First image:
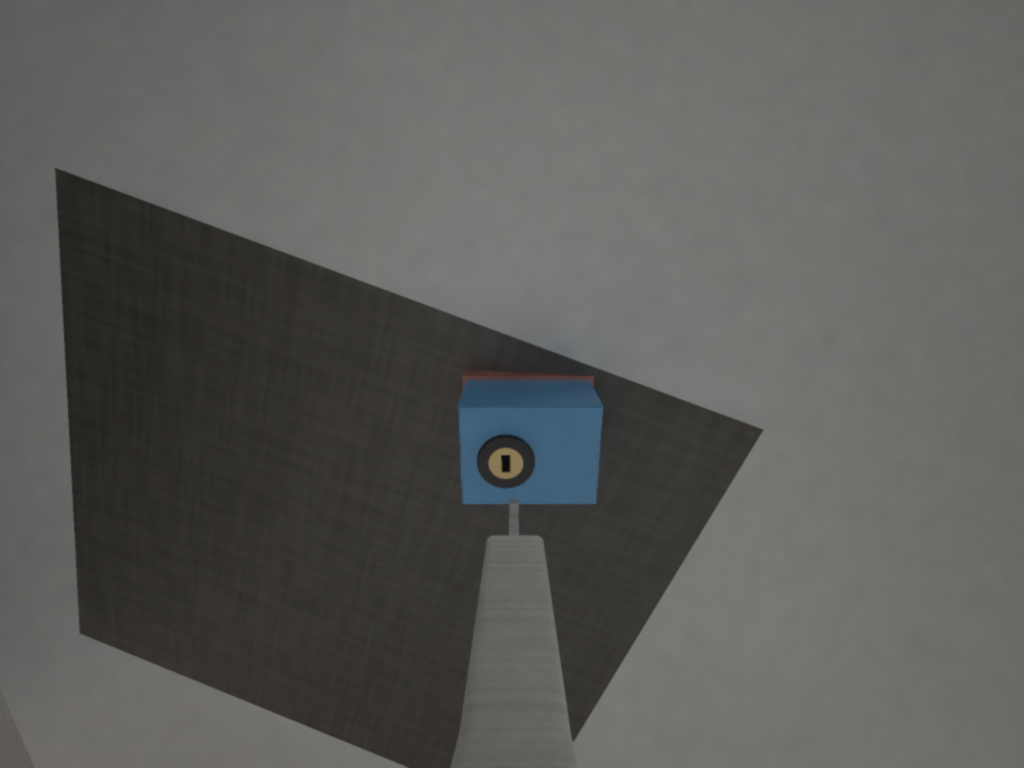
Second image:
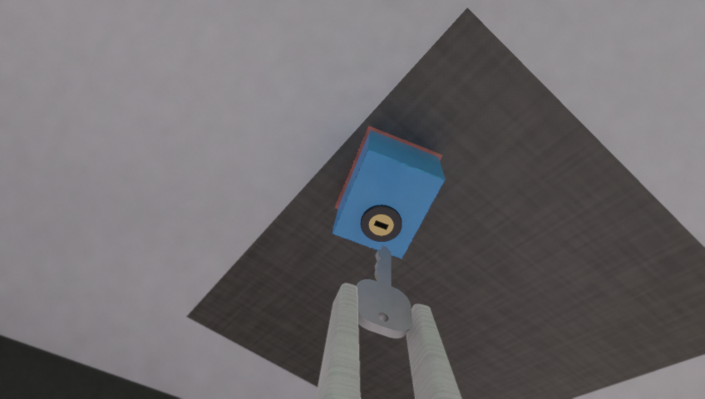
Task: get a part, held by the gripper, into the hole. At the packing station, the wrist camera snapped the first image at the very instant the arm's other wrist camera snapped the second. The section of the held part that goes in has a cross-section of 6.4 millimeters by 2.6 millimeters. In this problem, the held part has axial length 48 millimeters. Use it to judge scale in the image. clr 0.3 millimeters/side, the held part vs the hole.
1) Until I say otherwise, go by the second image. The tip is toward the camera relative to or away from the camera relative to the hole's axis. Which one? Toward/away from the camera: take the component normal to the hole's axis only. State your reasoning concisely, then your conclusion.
The second image: tip at (383, 248), hole at (381, 225)
The first image: tip at (513, 502), hole at (505, 463)
Let g be the gap along the axis, d the offset away from the second image's camera, and s the offset to the right in the second image
s ≈ 1.4 mm
In the second image it looks 10.3 mm out along the axis: 0.52 g + 0.86 d - 0.01 s = 10.3
In the first image it looks 2.9 mm across the axis (right is positive): -0.92 d + 0.39 s = 2.9
Solving: g = 24.1 mm, d = -2.6 mm
Answer: Toward
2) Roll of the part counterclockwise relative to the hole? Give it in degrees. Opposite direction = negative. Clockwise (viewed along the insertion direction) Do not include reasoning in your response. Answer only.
0
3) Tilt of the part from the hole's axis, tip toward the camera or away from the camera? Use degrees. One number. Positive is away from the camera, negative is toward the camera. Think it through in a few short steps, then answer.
If it were straight, the part would be seen about 35° from end-on
It's seen about 35° from end-on
Its rear end leans 35 - 35 = 0°
Answer: 0
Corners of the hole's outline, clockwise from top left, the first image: (501, 454), (510, 454), (510, 472), (501, 472)
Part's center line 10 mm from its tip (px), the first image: (513, 521)
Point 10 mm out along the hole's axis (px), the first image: (505, 477)
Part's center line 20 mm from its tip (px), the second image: (382, 276)
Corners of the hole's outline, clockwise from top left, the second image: (375, 220), (388, 224), (386, 230), (373, 225)
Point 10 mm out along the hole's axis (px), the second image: (380, 235)
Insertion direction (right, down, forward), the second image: [0.09, -0.46, 0.88]
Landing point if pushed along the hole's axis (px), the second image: (384, 220)
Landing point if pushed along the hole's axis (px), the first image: (513, 464)
